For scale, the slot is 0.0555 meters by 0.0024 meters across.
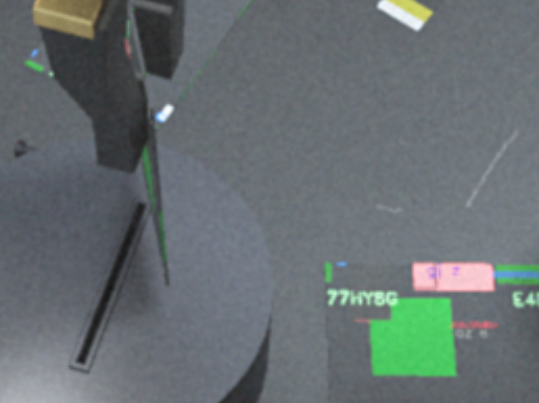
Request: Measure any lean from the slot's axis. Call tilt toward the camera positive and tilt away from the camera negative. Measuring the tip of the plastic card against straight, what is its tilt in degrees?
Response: +3°
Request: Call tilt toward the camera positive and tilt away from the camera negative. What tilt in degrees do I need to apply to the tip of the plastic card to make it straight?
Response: -3°
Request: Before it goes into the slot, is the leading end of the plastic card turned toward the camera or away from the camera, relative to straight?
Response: toward
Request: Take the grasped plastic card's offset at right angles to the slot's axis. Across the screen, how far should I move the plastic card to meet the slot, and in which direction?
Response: 13 mm to the left
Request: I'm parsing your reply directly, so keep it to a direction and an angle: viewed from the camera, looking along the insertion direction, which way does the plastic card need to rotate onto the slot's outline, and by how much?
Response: clockwise 28°
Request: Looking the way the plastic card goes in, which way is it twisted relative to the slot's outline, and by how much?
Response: Counterclockwise, 28°
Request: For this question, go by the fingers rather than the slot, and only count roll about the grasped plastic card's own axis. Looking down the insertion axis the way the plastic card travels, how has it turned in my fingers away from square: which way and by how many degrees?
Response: Counterclockwise, 28 degrees
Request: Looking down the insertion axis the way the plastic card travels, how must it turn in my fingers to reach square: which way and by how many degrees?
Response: Clockwise, 28 degrees
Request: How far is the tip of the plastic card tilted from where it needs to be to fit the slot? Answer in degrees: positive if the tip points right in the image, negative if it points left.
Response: +2°
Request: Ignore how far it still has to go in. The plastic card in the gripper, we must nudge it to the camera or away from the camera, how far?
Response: To the camera, 19 mm.
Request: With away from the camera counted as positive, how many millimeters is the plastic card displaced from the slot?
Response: 19 mm
